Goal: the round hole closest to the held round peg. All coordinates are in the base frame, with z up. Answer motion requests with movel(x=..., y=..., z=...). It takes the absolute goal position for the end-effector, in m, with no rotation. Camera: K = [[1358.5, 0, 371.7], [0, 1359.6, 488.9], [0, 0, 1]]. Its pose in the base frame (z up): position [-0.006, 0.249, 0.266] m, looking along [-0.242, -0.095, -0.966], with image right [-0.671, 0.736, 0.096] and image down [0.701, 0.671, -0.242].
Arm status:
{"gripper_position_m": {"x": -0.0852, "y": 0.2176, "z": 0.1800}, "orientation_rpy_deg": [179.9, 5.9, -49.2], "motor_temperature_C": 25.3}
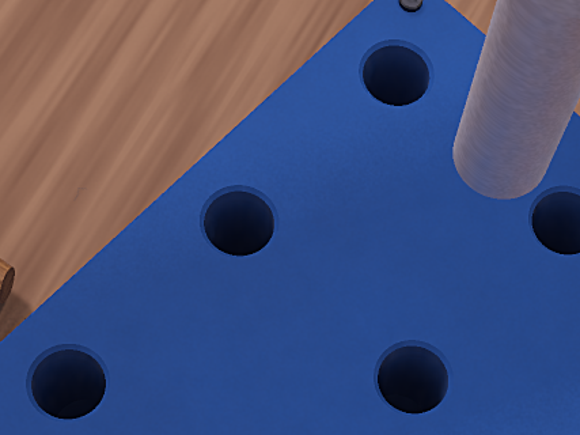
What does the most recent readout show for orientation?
[179.9, 5.9, -49.2]
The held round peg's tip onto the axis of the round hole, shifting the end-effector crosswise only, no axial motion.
movel(x=-0.0851, y=0.2177, z=0.1800)
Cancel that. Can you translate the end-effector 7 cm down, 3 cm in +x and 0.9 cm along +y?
movel(x=-0.0552, y=0.2266, z=0.1100)
